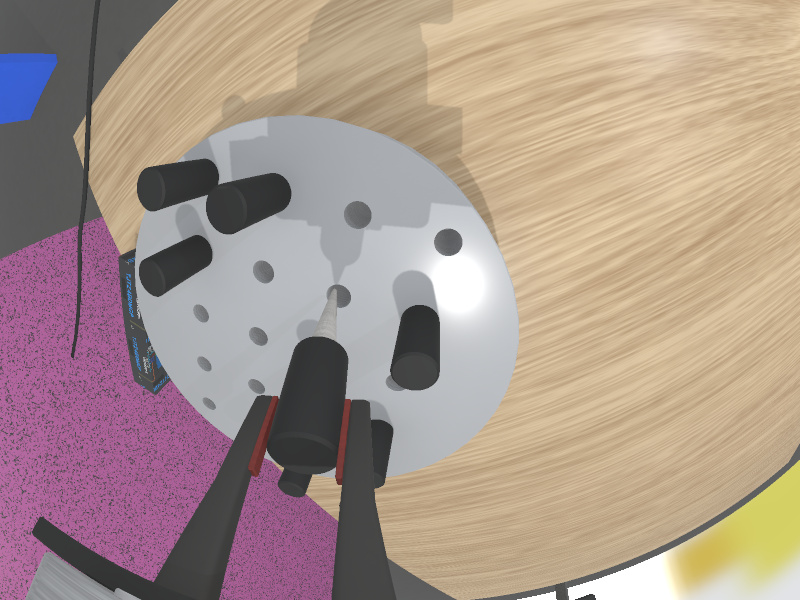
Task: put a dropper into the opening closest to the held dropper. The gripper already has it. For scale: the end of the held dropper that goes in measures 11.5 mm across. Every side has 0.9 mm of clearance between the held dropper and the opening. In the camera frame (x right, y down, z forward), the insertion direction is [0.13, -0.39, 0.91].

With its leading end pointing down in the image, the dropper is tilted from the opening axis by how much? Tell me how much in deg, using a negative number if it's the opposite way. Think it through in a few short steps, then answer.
Leading end at [334, 290]
50 mm back along its center line: [321, 354]
If it were straight, that would be at [296, 347]
The difference has a component of 6.1 px down in the image
At about 2.29 px/mm, that's 6.1 / 2.29 = 2.7 mm
Its rear end leans asin(2.7 / 50) = 3° that way, so its leading end points up in the image
=> -3

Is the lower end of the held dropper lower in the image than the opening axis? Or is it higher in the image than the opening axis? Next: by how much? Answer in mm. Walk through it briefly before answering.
Leading end at [334, 290], opening at [338, 296]
Gap along the axis ≈ 5.3 mm
Pushed straight in, it lands at [337, 286]
Its miss has a component of 9.9 px up in the image
Scale that way ≈ 1.79 px/mm
Offset = 9.9 / 1.79 = 5.5 mm
=> Higher, 5.5 mm

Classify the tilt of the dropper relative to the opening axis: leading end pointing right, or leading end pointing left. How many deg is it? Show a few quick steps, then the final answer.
Leading end at [334, 290]
50 mm back along its center line: [321, 354]
If it were straight, that would be at [296, 347]
The difference has a component of 23.0 px right
At about 2.58 px/mm, that's 23.0 / 2.58 = 8.9 mm
Its rear end leans asin(8.9 / 50) = 10° that way, so its leading end points left
=> Left, 10 degrees

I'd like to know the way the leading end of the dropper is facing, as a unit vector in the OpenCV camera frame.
[-0.05, -0.44, 0.90]

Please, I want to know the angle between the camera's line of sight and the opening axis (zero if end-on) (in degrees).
30 degrees
